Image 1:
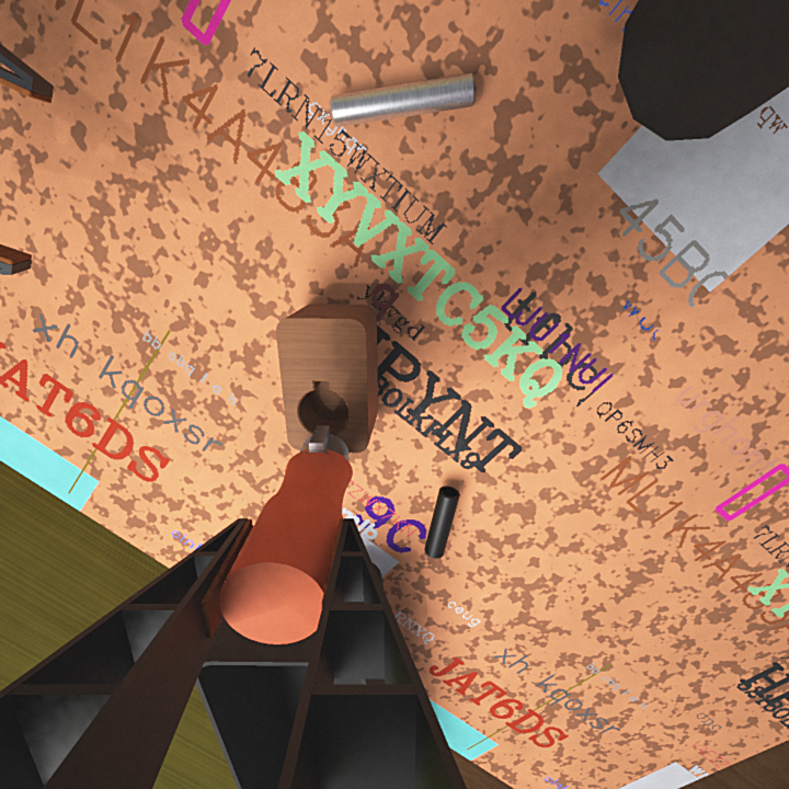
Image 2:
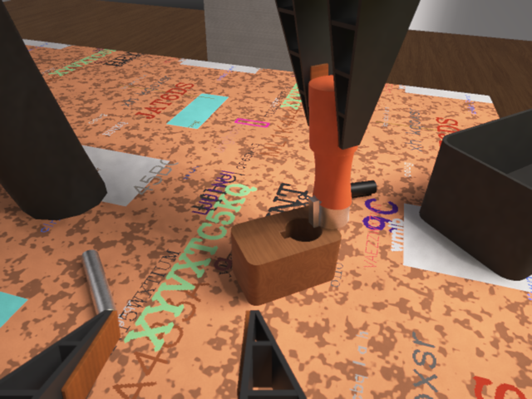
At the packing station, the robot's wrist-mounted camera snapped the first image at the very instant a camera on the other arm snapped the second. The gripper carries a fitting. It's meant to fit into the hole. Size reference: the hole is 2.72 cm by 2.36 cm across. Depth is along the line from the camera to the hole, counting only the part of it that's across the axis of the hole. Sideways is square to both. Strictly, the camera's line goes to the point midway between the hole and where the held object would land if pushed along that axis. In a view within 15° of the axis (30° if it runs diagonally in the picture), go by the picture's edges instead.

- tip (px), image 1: [325, 454]
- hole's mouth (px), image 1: [323, 413]
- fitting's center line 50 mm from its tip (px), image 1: [303, 516]
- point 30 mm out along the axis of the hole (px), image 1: [304, 444]
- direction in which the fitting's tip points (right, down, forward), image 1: [0.00, -0.31, 0.95]
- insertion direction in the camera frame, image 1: [0.08, -0.37, 0.93]
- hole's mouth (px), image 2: [303, 228]
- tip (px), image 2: [331, 219]
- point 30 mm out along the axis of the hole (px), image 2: [307, 190]
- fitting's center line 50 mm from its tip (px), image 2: [333, 151]
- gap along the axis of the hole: 1.6 mm
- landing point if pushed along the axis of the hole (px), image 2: [330, 220]
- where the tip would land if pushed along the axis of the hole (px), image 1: [326, 452]
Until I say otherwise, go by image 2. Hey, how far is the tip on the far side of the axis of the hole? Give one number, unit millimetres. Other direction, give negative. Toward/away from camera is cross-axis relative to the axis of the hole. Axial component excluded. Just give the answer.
11.7
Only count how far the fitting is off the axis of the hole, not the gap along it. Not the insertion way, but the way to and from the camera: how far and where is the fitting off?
11.7 mm too far from the camera
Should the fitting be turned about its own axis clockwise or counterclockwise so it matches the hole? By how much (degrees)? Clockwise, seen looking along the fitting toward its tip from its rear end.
0°
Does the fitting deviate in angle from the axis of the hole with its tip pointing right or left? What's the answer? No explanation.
right
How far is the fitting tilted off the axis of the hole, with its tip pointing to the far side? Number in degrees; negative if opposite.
-2
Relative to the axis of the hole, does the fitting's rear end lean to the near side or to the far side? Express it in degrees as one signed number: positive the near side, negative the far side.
-2
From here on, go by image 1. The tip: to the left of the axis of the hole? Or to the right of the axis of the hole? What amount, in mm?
right, 9.9 mm
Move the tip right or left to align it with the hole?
left
